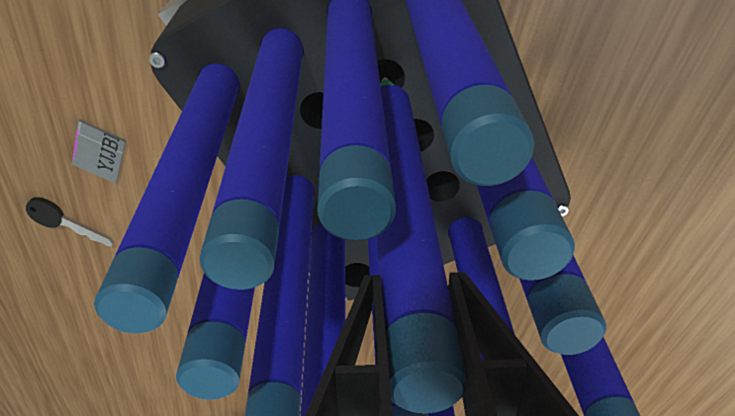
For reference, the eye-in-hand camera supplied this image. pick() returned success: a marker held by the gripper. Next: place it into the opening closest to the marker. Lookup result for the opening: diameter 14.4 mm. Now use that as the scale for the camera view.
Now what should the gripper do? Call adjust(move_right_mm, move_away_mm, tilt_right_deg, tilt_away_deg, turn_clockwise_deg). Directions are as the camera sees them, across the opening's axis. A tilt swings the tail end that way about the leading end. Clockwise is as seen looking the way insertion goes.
adjust(-0.2, 0.0, 0, 0, 0)
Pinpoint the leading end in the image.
(385, 79)
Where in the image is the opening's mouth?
(384, 79)
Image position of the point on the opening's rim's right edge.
(405, 75)
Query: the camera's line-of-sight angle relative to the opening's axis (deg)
24.1
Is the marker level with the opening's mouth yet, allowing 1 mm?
yes
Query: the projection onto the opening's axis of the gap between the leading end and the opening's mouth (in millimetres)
0.2
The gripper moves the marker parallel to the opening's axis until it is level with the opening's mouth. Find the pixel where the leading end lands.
(384, 79)
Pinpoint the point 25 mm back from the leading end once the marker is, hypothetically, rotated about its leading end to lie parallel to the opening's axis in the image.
(389, 112)
